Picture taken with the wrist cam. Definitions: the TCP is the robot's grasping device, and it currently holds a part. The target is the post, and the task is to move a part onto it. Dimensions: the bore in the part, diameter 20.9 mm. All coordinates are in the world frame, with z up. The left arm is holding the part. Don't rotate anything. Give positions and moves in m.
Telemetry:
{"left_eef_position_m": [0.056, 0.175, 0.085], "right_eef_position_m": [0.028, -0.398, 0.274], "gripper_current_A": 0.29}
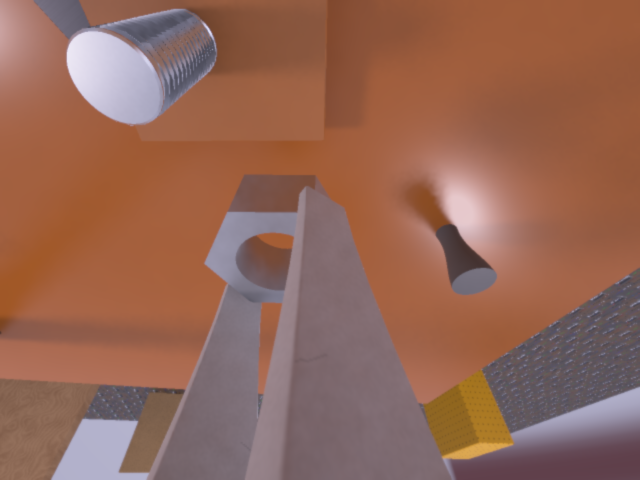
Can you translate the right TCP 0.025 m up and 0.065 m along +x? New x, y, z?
[0.093, -0.398, 0.299]
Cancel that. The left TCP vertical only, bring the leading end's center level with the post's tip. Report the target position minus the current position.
[0.000, 0.000, -0.006]
